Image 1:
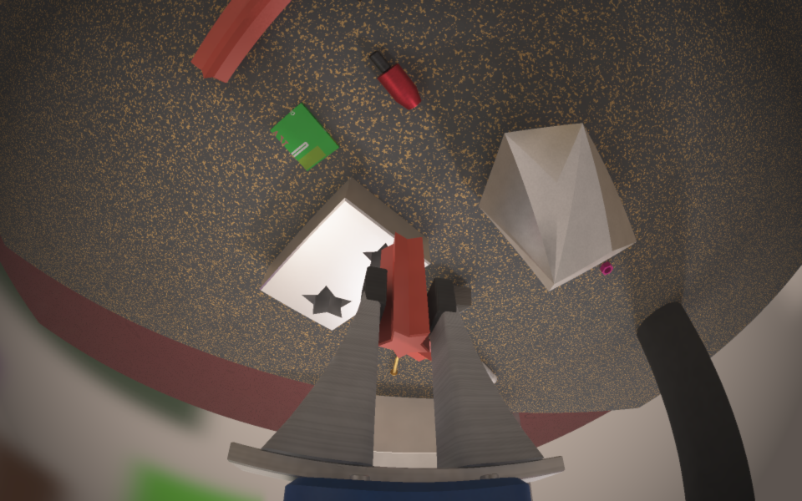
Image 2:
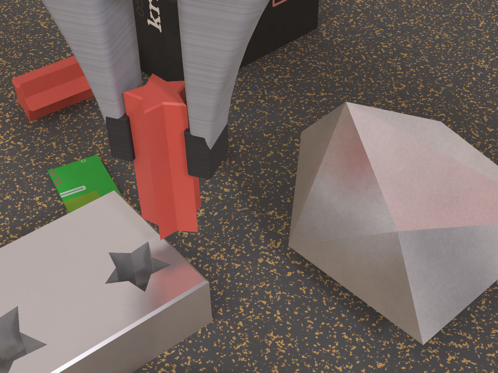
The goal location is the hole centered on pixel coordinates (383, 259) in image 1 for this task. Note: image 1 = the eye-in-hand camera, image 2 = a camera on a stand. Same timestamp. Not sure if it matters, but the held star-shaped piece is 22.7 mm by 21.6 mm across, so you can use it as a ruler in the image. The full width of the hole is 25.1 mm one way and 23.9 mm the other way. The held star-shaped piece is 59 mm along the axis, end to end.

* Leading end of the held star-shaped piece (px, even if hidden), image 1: (404, 247)
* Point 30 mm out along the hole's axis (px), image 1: (380, 299)
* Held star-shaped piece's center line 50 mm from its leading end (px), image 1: (405, 326)
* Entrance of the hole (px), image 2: (135, 266)
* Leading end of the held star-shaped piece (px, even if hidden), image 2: (174, 219)
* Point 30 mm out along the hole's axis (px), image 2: (125, 208)
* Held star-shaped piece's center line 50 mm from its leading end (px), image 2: (161, 113)
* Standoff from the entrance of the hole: 9 mm
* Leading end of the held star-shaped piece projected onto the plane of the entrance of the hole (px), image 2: (175, 236)
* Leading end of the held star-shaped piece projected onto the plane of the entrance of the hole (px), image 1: (404, 237)
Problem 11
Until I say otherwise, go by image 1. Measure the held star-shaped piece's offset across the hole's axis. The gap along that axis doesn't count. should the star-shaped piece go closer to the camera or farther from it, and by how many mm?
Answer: farther from the camera, 17 mm
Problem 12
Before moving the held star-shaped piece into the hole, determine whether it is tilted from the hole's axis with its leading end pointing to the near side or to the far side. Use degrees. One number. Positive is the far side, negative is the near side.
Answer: 0
